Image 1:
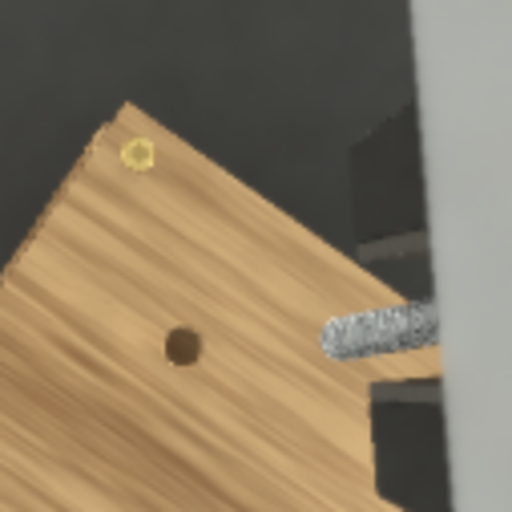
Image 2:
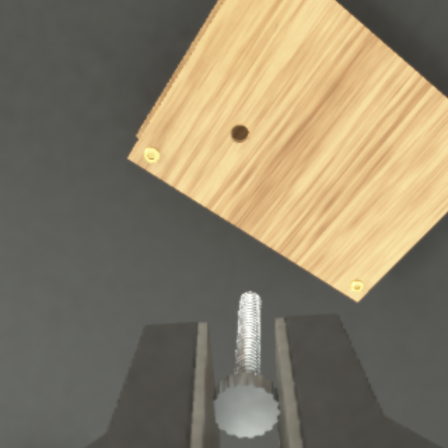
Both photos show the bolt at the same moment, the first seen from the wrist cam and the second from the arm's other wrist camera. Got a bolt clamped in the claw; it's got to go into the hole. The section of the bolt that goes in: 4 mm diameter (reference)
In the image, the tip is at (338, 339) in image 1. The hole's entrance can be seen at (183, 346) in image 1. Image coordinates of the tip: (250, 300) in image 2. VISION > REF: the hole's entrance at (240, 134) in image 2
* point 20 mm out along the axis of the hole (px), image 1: (214, 345)
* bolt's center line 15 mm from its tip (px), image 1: (410, 326)
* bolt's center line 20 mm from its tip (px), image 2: (247, 361)
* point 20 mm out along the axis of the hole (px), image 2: (241, 158)
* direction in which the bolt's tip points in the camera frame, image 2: [0.02, -0.49, 0.87]
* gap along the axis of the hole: 85 mm
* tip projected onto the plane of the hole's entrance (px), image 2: (240, 144)
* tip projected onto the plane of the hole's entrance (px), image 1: (162, 347)
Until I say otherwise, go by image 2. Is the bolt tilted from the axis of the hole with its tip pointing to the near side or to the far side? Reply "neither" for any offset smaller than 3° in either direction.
far side
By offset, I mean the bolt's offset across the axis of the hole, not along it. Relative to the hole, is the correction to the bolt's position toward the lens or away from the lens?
Toward the lens
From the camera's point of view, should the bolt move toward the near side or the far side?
Toward the near side.
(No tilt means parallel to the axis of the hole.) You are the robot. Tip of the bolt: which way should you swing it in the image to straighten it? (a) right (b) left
b
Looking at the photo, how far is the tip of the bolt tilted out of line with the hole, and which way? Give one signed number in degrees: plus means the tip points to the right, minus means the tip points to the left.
3°
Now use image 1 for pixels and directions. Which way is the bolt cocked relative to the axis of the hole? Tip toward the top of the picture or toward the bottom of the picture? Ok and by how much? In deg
3° down
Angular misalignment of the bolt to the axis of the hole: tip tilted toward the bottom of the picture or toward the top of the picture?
down
